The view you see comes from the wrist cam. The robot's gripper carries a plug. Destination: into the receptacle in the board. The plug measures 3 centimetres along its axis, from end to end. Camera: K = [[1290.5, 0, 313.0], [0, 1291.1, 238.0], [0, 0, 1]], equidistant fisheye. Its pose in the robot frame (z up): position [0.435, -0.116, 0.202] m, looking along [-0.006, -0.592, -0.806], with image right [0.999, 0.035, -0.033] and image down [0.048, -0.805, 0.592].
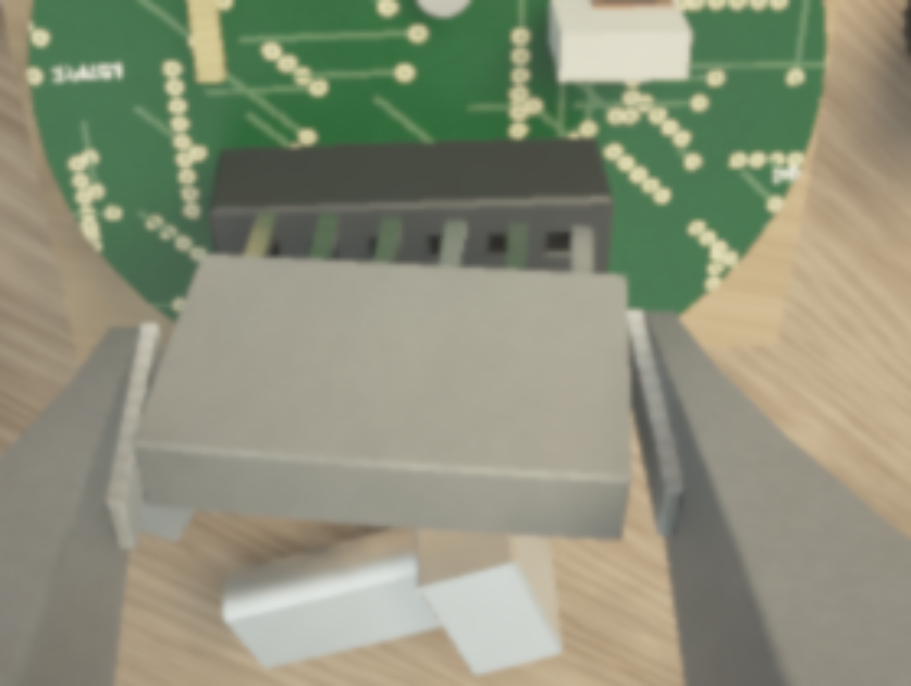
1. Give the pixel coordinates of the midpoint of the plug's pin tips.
[423, 226]

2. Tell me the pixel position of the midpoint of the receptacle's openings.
[412, 248]

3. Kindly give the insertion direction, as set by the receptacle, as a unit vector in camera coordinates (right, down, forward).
[0.03, -0.59, 0.81]

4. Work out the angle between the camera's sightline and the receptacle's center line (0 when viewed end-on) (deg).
37°

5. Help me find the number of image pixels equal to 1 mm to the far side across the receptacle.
9.3

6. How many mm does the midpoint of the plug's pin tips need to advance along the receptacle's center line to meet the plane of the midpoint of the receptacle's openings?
4.7 mm

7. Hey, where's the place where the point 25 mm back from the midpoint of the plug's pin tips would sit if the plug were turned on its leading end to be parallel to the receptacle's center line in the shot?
[436, 449]

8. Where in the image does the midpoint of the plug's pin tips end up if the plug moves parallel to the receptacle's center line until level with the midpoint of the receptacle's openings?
[421, 193]

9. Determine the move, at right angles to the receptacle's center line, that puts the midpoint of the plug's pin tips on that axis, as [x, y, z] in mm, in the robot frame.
[-0.3, -5.7, 0.0]

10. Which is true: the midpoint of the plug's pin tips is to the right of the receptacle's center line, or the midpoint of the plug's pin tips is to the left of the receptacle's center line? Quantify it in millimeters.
right, 1.0 mm

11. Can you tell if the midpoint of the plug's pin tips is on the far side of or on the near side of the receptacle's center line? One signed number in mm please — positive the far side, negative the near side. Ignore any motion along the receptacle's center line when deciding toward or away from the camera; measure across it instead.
-5.6

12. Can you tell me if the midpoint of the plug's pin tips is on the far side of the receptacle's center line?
no

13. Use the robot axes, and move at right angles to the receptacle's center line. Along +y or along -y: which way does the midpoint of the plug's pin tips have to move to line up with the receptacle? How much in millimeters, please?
-y, 5.7 mm

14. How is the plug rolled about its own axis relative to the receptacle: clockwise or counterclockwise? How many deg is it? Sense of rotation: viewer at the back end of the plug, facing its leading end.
0°

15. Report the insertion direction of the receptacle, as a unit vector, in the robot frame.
[0.00, 0.00, -1.00]

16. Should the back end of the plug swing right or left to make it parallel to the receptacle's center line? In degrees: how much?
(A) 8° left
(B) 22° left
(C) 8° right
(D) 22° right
C

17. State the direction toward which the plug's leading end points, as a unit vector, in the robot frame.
[0.13, 0.01, -0.99]

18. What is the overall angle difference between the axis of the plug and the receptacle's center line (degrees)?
8°
